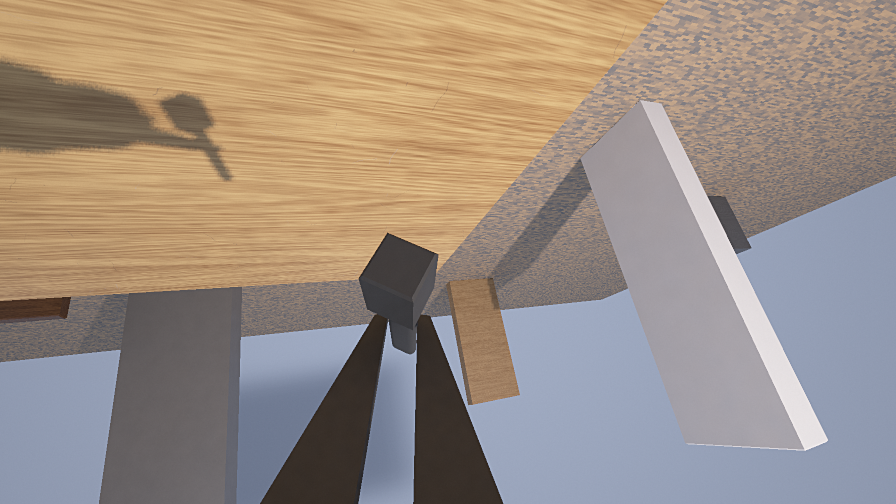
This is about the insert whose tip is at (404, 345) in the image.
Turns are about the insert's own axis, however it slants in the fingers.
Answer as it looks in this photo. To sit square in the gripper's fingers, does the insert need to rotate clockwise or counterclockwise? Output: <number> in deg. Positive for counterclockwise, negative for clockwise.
24
